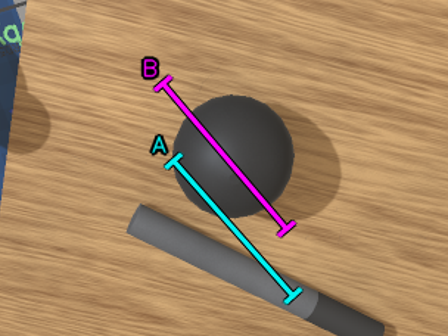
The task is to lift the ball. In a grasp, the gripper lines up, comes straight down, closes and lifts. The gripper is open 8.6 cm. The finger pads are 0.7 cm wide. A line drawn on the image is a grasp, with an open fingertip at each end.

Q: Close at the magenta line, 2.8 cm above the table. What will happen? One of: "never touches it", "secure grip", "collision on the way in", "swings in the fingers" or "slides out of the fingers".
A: secure grip
